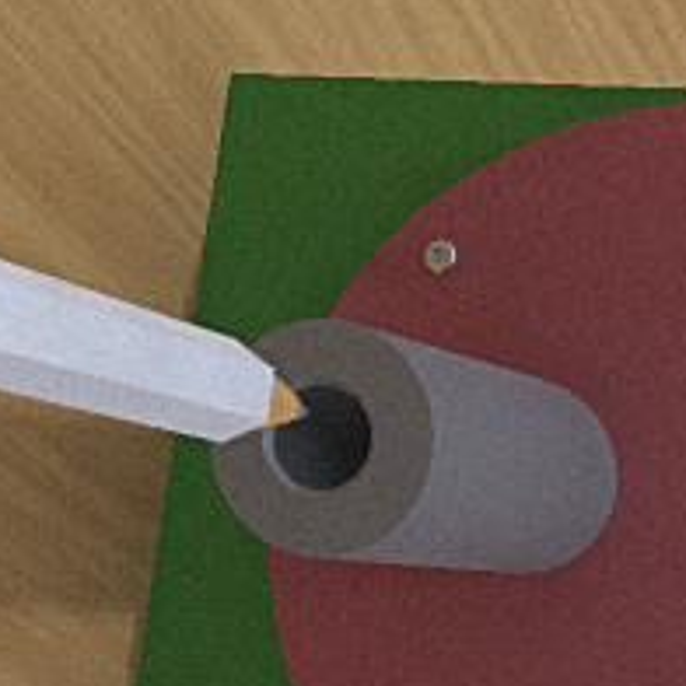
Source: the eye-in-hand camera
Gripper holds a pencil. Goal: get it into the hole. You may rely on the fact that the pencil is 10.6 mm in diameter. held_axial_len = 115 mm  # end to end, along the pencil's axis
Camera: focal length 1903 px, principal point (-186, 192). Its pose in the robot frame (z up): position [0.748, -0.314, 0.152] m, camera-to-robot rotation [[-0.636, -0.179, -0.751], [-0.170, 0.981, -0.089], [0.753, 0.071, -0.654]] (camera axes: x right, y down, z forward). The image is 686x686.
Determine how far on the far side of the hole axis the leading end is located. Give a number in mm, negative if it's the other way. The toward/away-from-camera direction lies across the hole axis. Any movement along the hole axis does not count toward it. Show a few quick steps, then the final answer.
Leading end at (303, 412), hole at (317, 436)
Gap along the axis ≈ 6.3 mm
Pushed straight in, it lands at (328, 417)
Its miss has a component of 7.3 px toward the camera
Scale that way ≈ 8.37 px/mm
Offset = 7.3 / 8.37 = 0.9 mm
So: -0.9
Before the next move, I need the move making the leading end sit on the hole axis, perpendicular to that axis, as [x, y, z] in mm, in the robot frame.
[0.0, 2.3, -0.9]
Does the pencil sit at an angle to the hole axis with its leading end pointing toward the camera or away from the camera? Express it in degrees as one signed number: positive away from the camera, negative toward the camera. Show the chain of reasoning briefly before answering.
If it were straight, the pencil would be seen about 26° from end-on
It's seen about 23° from end-on
Its tail end leans 26 - 23 = 3° toward the camera, so its leading end points away from the camera
So: +3
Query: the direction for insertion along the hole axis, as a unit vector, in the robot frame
[-1.00, 0.00, 0.00]
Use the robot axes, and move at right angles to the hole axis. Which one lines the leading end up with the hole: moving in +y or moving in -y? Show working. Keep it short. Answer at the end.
Move down in the image ≈ 2.3 mm, along [0.00, 1.00, -0.03]
Move away from the camera ≈ 0.9 mm, along [0.00, -0.03, -1.00]
y: 2.3 × 1.0 + 0.9 × -0.03 = 2.3 mm
So: +y
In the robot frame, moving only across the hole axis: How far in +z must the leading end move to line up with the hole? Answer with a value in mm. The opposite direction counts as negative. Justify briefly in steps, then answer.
Move down in the image ≈ 2.3 mm, along [0.00, 1.00, -0.03]
Move away from the camera ≈ 0.9 mm, along [0.00, -0.03, -1.00]
z: 2.3 × -0.03 + 0.9 × -1.0 = -1.0 mm
So: -1.0
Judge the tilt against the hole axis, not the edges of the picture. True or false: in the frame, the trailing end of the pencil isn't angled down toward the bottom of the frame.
True
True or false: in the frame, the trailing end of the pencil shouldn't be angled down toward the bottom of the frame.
False
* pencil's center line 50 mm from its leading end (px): (81, 348)
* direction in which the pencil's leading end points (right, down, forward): [0.60, 0.20, 0.78]
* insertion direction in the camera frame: [0.64, 0.18, 0.75]
